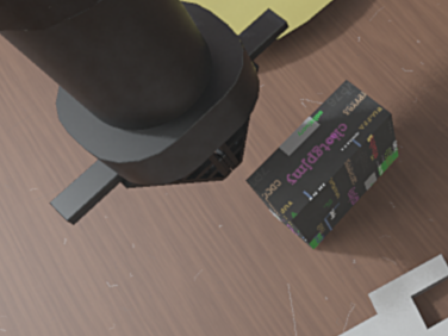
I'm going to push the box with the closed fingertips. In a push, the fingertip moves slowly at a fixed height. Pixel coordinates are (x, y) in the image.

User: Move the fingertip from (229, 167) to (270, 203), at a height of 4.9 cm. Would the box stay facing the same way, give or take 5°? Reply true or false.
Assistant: false
